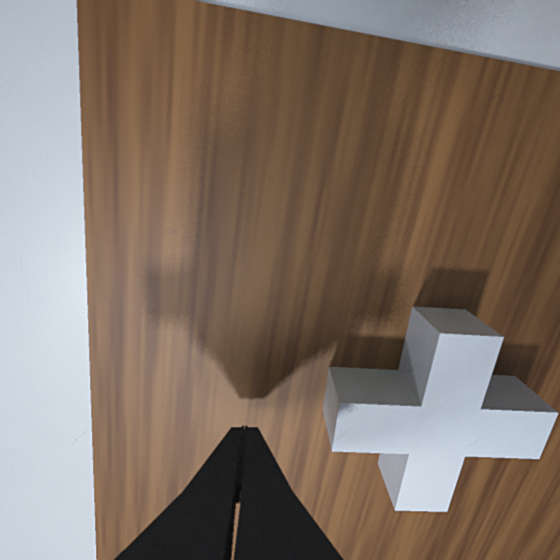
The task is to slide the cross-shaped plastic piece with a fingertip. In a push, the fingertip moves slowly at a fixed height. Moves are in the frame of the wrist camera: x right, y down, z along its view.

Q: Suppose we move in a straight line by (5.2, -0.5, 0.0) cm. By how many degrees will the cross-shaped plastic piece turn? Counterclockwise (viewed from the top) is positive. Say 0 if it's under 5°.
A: 0
